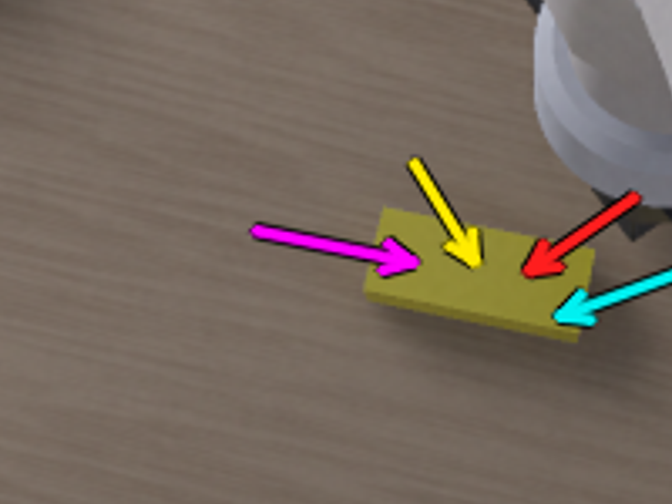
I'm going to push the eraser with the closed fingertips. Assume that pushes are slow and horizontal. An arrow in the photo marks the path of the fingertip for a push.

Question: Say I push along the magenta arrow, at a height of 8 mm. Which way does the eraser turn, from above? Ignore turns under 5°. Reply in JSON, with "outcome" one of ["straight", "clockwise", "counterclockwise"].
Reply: {"outcome": "straight"}
